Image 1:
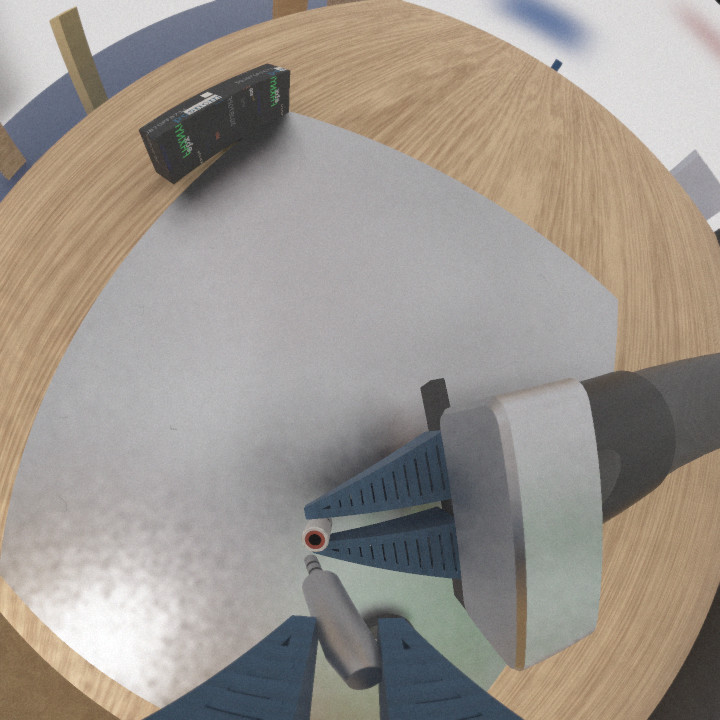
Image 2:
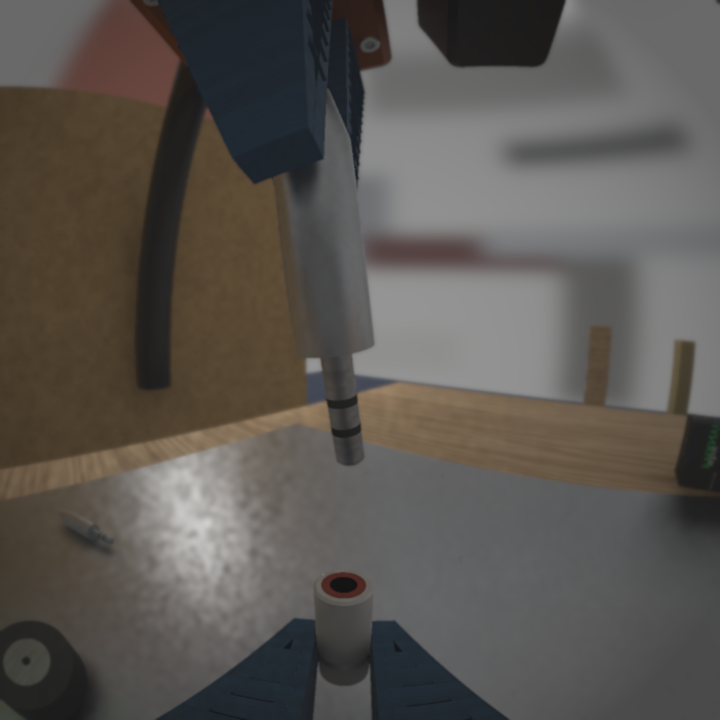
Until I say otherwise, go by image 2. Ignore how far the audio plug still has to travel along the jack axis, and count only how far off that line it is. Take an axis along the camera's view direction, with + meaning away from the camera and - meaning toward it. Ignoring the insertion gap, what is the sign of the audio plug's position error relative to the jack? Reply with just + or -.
-

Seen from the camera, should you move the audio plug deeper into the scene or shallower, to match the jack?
Deeper

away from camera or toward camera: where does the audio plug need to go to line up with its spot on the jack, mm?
away from camera, 1 mm

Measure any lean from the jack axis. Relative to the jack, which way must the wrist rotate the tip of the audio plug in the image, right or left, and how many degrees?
Left, 8 degrees

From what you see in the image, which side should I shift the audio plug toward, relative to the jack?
The left

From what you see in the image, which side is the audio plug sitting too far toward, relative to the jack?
The right

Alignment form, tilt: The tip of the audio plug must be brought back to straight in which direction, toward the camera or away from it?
The tip must be brought back 15° toward the camera.
